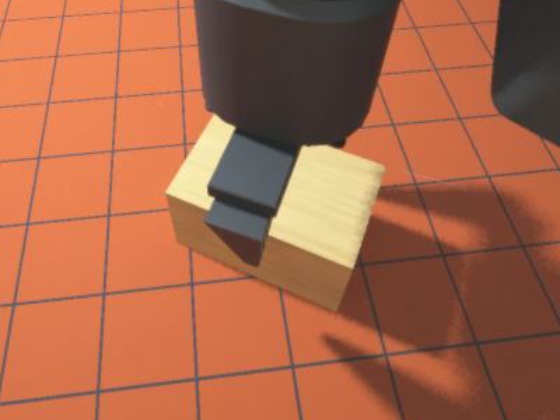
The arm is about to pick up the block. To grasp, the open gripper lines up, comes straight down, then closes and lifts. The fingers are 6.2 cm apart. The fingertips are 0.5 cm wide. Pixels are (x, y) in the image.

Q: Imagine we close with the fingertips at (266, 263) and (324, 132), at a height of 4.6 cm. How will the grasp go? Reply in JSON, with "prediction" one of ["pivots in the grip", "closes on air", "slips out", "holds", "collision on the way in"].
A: {"prediction": "closes on air"}
